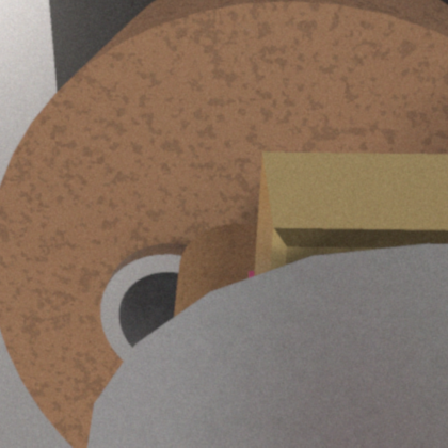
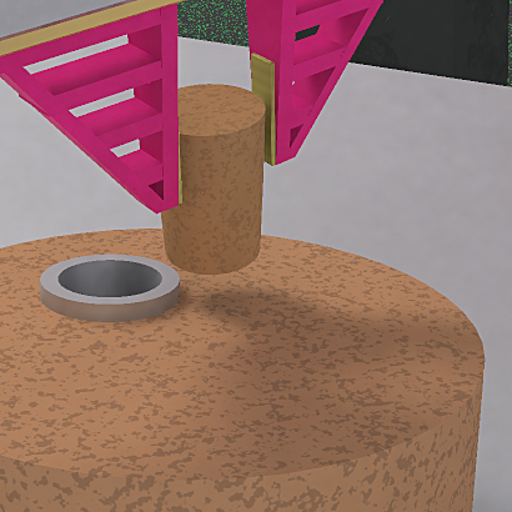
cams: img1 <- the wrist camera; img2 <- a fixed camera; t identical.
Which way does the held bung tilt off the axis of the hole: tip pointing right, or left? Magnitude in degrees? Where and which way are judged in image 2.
3.8 degrees right

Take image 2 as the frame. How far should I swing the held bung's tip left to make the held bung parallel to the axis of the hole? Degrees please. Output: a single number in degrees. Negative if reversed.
3.8

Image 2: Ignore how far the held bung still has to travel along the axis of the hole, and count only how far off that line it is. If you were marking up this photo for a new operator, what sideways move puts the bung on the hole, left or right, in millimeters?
Left, 20.8 mm

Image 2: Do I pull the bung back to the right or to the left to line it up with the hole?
left

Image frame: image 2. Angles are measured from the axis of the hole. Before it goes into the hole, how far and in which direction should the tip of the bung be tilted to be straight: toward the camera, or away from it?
13.6° toward the camera

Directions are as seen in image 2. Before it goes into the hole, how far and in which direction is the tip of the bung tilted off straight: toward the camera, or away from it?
13.6° away from the camera
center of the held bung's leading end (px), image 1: (237, 268)
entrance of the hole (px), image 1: (174, 322)
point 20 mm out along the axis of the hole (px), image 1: (151, 403)
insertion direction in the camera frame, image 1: [0.17, -0.28, 0.94]
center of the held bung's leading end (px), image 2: (212, 247)
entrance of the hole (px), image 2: (110, 277)
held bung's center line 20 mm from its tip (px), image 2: (209, 162)
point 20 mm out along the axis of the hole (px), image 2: (110, 184)
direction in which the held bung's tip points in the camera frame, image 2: [0.04, 0.89, 0.46]
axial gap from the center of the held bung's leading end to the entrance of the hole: 6.7 mm
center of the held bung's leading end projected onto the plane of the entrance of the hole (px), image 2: (211, 278)
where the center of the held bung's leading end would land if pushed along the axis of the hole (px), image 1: (241, 247)
